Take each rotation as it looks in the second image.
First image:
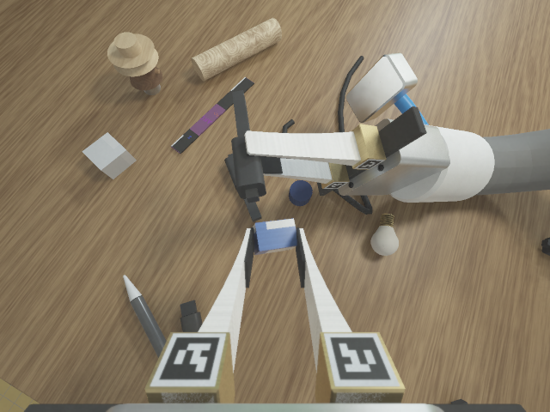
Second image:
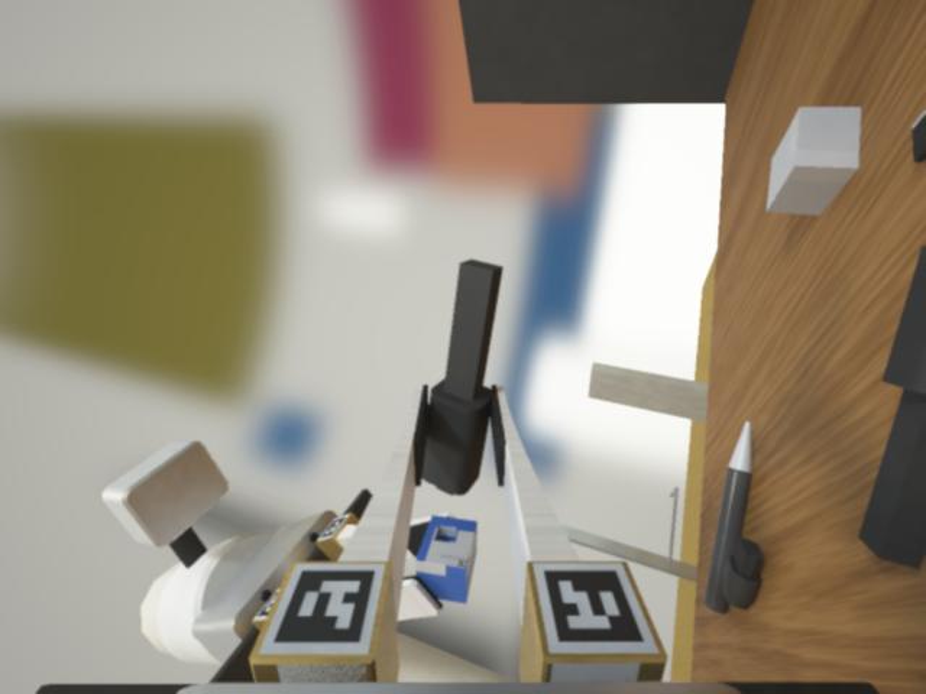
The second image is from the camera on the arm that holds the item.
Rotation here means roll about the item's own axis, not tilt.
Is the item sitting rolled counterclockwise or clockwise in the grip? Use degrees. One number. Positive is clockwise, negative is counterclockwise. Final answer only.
+27
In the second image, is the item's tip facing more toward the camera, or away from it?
Away
